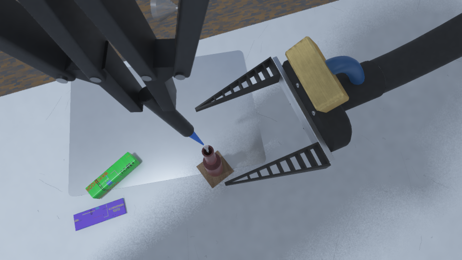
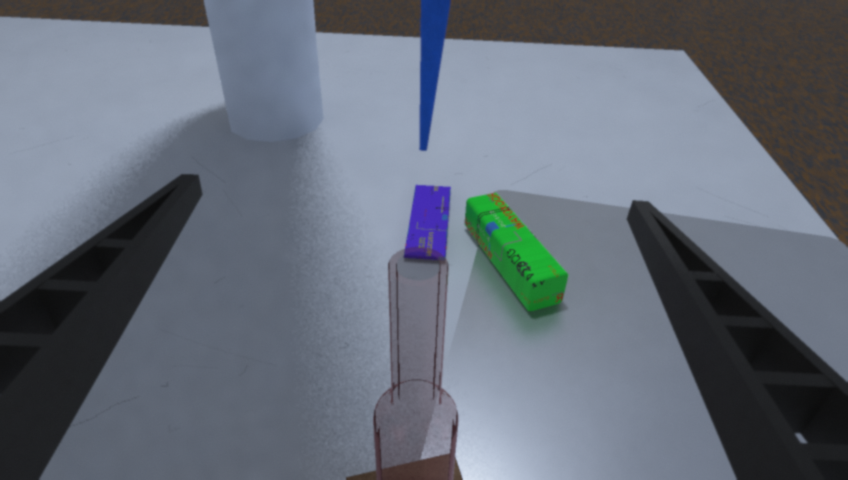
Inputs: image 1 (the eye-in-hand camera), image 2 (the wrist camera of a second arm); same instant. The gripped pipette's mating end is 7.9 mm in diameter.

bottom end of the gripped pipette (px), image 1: (203, 144)
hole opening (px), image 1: (207, 151)
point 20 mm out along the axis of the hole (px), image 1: (205, 146)
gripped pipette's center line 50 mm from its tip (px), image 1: (186, 129)
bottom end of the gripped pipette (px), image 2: (423, 149)
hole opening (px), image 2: (418, 265)
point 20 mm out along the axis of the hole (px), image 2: (419, 191)
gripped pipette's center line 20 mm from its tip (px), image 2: (432, 44)
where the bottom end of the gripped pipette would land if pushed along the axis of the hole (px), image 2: (420, 261)
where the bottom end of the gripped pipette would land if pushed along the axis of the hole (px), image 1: (206, 151)

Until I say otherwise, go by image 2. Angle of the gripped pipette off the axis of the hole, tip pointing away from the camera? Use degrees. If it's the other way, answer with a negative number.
-9.2

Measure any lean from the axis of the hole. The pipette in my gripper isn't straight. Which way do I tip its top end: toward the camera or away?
Toward the camera.

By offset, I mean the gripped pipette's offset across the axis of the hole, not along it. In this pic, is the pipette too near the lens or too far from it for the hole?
Too far

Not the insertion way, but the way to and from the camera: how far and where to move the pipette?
1.6 mm closer to the camera

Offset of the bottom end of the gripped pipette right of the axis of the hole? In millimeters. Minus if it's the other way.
0.6

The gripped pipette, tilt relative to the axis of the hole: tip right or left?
left

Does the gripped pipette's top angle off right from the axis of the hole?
yes
